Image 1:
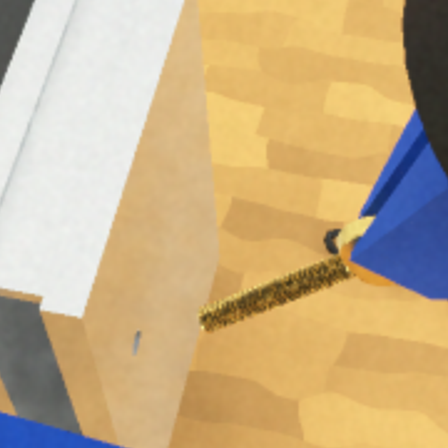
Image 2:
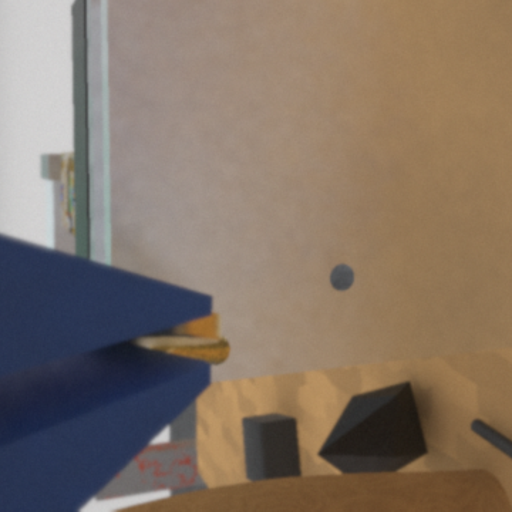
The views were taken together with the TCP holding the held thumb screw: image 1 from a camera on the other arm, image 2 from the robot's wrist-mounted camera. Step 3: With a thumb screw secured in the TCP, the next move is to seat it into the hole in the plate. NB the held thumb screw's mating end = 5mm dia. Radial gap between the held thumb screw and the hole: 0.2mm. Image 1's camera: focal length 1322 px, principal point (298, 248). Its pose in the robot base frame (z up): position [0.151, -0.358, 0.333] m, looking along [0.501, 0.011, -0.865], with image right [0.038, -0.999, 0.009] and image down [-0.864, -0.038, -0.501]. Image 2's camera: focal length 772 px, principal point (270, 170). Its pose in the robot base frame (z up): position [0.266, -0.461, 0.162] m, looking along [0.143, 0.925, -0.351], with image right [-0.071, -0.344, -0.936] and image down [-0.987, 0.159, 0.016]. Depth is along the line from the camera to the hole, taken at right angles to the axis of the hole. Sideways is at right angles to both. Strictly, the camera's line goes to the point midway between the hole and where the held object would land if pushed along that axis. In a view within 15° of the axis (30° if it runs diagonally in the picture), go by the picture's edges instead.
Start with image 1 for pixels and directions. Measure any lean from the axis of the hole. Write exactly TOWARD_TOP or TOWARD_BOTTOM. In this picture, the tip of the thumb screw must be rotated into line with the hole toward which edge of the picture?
TOWARD_TOP

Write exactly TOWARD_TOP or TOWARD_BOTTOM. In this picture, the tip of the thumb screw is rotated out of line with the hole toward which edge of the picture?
TOWARD_BOTTOM

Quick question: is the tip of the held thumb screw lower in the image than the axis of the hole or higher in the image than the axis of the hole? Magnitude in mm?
higher, 6.5 mm

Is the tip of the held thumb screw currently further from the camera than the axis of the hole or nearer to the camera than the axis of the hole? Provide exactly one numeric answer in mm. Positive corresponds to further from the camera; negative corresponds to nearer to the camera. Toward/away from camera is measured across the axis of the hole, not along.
-31.1

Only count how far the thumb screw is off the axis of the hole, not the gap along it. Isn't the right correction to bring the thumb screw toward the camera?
No

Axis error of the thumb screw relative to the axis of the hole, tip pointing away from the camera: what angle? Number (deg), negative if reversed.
+20

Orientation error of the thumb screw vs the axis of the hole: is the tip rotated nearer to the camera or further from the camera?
further
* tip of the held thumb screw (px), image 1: (204, 320)
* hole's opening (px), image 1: (136, 343)
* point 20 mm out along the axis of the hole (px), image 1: (234, 361)
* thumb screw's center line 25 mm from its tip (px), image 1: (330, 271)
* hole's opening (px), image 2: (342, 277)
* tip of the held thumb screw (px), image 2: (215, 349)
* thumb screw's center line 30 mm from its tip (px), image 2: (161, 332)
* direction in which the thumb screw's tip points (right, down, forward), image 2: [0.16, 0.29, 0.94]
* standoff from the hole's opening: 17.3 mm
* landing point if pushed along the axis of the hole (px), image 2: (188, 328)
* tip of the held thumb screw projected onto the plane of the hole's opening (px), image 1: (108, 302)
